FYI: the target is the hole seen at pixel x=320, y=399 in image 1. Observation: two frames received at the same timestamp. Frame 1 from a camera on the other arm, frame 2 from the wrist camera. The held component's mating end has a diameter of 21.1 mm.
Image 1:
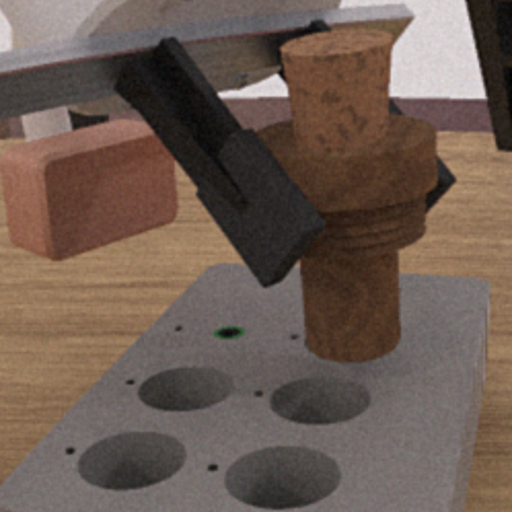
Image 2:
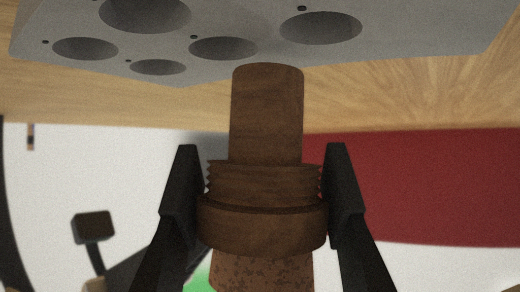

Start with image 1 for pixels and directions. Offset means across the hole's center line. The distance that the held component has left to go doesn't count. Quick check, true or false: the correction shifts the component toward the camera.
True
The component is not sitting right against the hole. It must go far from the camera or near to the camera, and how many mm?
Near to the camera, by 11.4 mm.
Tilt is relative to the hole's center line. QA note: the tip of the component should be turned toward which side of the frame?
Left
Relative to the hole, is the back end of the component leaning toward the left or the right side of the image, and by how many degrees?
Toward the left side, 2.3 degrees
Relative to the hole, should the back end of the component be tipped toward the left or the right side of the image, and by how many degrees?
Toward the right side, 2.3 degrees
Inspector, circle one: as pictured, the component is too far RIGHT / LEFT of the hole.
Right
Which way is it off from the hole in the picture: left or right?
Right
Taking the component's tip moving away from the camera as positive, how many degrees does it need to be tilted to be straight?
-2.2°
